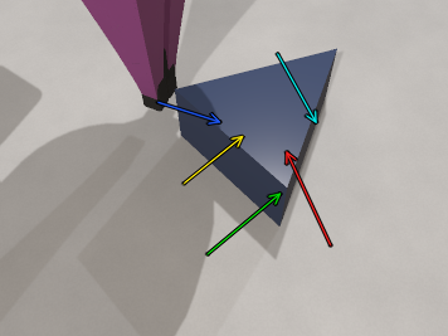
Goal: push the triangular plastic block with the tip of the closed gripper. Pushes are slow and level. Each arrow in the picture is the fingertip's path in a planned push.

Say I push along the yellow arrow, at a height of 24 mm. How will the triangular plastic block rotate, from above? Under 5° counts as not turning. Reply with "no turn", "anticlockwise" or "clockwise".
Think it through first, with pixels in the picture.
The push goes from (183, 183) to (242, 136).
In the picture, it goes mostly right.
The center of mass is at (265, 127). Projected to the push's height, it's at (266, 116).
The push's line passes through the center of mass.
Pushing right, through the center of mass, slides it with almost no turn.
Answer: no turn
